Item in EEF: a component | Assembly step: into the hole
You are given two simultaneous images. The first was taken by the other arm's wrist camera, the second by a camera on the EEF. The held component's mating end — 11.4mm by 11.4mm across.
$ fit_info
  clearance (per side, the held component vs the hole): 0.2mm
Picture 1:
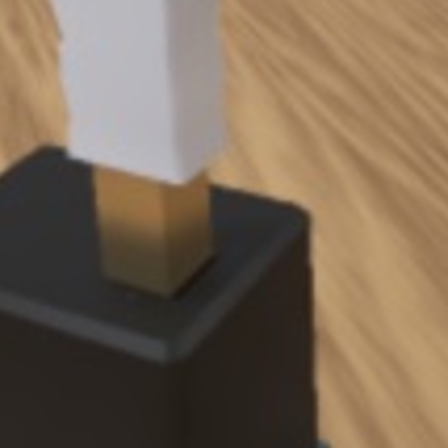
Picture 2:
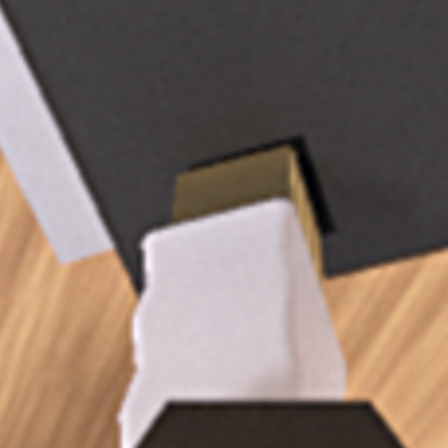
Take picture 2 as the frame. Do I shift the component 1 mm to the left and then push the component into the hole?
No. That move goes the wrong way. Shift the component 1 mm to the right. Then push it straight in.
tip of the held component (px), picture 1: (159, 268)
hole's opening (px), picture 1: (165, 267)
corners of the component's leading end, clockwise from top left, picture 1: (107, 277), (150, 241), (210, 258), (169, 297)
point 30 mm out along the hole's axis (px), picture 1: (150, 81)
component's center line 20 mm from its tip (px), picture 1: (149, 145)
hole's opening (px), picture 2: (263, 199)
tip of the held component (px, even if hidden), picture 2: (249, 205)
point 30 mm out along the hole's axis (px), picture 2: (266, 372)
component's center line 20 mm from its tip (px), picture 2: (249, 313)
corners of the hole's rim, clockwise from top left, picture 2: (187, 167), (303, 133), (337, 232), (226, 262)
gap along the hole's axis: 1 mm
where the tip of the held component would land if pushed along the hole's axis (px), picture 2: (250, 202)
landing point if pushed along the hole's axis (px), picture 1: (159, 272)
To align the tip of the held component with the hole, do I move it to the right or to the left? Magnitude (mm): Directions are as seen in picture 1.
1 mm right
